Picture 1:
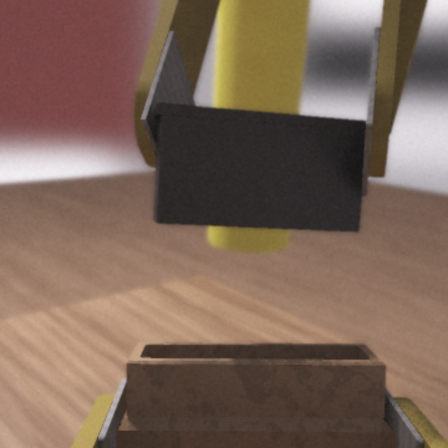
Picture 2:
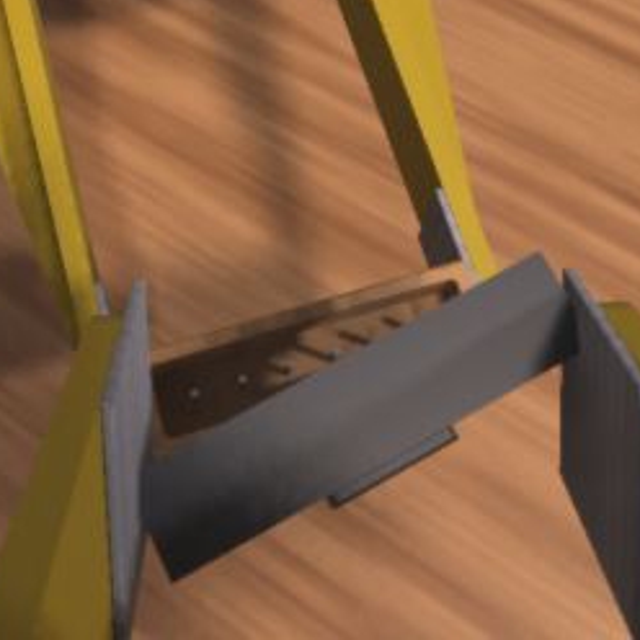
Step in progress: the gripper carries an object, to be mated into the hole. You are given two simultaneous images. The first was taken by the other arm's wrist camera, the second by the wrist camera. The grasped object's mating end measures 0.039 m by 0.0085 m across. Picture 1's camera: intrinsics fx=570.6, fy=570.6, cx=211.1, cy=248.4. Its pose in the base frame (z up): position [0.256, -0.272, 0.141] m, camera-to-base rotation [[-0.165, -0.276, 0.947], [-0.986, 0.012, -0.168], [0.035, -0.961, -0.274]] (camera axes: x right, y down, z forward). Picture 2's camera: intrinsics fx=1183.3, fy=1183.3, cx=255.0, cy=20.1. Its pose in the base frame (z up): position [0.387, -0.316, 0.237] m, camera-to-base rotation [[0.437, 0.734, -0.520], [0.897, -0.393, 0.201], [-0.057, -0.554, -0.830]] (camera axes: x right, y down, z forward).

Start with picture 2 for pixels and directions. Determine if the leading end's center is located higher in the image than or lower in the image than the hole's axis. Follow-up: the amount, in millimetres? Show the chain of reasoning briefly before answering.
Leading end at [350, 427], hole at [315, 356]
Gap along the axis ≈ 21.4 mm
Pushed straight in, it lands at [333, 445]
Its miss has a component of 89.0 px toward the bottom of the picture
Scale that way ≈ 8.8 px/mm
Offset = 89.0 / 8.8 = 10.1 mm
=> lower, 10.1 mm

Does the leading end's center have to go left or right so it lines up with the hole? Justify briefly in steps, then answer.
Leading end at [350, 427], hole at [315, 356]
Gap along the axis ≈ 21.4 mm
Pushed straight in, it lands at [333, 445]
Its miss has a component of 16.0 px right
Scale that way ≈ 8.42 px/mm
Offset = 16.0 / 8.42 = 1.9 mm
=> left

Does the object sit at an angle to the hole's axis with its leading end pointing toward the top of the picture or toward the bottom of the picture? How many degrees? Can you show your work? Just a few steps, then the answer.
Leading end at [350, 427]
20 mm back along its center line: [363, 410]
If it were straight, that would be at [373, 403]
The difference has a component of 6.5 px toward the bottom of the picture
At about 12.33 px/mm, that's 6.5 / 12.33 = 0.5 mm
Its back end leans asin(0.5 / 20) = 1° that way, so its leading end points toward the top of the picture
=> up, 1°

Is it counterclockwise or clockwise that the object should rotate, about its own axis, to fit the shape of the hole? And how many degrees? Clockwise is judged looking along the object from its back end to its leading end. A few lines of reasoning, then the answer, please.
Across its leading end, its midline runs from [330, 388] to [371, 467]
Matched to the hole, that would run from [337, 384] to [363, 470]
So it's rolled about 12° counterclockwise
=> clockwise, 12°

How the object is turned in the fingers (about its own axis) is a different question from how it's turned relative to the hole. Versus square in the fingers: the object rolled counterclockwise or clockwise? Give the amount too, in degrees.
counterclockwise, 26°

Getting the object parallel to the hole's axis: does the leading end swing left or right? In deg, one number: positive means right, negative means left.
-2

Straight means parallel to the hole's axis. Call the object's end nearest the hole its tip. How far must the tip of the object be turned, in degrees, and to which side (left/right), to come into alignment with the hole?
2 degrees, left
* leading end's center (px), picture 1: [256, 227]
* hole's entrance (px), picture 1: [253, 351]
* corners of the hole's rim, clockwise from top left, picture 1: [145, 344], [358, 345], [371, 359], [139, 358]
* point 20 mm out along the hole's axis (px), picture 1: [254, 238]
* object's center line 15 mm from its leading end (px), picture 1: [261, 147]
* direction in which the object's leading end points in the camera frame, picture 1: [-0.05, 1.00, 0.09]
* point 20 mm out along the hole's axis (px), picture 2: [328, 327]
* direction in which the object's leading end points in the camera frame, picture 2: [0.02, 0.39, 0.92]
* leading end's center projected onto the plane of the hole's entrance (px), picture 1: [255, 337]

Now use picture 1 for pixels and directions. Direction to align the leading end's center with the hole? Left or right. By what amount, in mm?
left, 0.2 mm

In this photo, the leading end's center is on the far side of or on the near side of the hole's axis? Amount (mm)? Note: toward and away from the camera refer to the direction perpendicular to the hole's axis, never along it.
far side, 10.3 mm

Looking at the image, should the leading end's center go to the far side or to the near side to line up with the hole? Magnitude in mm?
near side, 10.3 mm
